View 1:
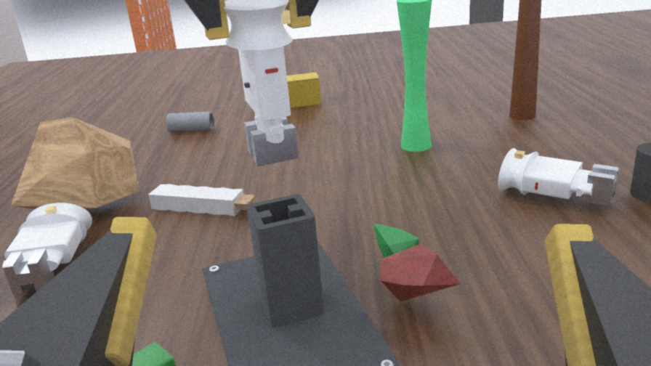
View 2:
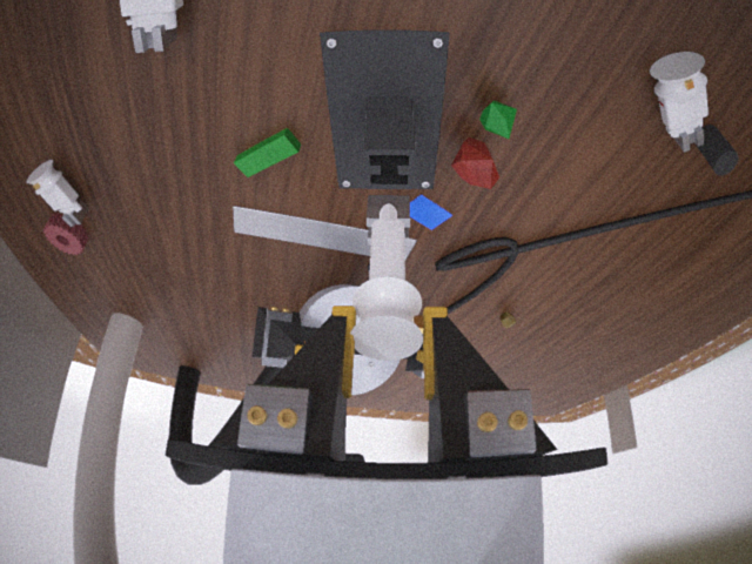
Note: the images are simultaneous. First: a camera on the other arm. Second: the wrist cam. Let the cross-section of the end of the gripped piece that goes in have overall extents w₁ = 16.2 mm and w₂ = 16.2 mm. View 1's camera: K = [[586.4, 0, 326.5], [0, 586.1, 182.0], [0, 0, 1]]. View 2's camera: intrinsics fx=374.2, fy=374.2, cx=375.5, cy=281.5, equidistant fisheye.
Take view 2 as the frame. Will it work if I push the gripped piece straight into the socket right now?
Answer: Yes. It's lined up and straight, so guide it straight in.
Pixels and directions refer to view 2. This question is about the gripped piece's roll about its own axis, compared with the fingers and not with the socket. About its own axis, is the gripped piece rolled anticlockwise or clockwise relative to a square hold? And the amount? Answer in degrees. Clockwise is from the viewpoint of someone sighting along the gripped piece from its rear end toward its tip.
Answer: 0 degrees
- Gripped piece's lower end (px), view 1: [273, 155]
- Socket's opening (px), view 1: [279, 210]
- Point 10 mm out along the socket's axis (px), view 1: [277, 188]
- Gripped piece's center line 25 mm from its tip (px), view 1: [265, 93]
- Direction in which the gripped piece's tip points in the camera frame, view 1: [0.08, 0.90, 0.42]
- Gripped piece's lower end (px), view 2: [388, 208]
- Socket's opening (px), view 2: [389, 170]
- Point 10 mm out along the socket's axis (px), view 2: [389, 185]
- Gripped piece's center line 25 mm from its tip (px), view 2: [387, 258]
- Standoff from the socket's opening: 24 mm
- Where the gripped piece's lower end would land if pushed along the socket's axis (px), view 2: [389, 170]
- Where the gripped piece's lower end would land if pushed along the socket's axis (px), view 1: [279, 210]
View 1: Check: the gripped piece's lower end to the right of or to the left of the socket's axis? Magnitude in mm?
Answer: 0 mm
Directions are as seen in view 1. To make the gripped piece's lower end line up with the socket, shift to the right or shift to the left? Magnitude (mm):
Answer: 0 mm
